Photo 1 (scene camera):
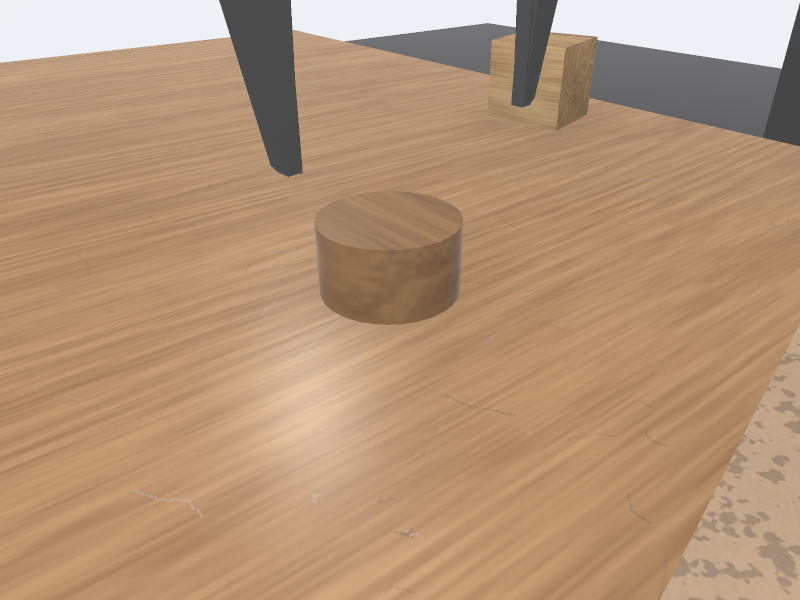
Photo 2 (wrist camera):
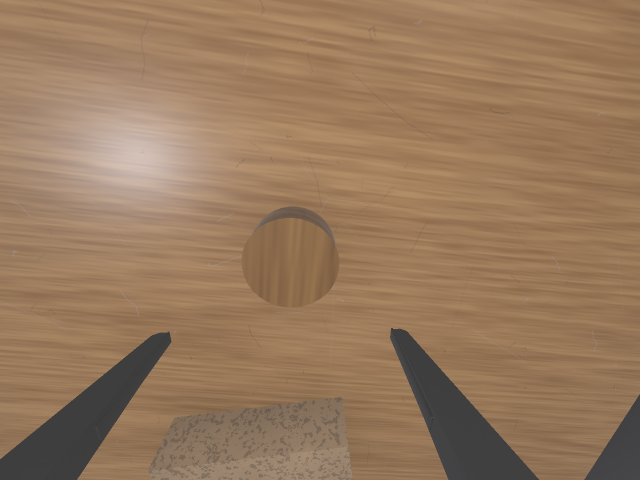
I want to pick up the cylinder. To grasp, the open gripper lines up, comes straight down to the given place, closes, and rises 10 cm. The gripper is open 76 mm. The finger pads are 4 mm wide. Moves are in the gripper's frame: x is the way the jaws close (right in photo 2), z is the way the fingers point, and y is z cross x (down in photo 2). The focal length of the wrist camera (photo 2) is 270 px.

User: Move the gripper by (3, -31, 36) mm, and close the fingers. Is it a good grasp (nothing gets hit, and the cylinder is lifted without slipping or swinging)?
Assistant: No

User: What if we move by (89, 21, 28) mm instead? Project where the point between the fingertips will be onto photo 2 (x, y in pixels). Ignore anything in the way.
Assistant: (475, 330)

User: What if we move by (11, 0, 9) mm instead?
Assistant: (314, 318)

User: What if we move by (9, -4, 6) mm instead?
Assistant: (306, 315)
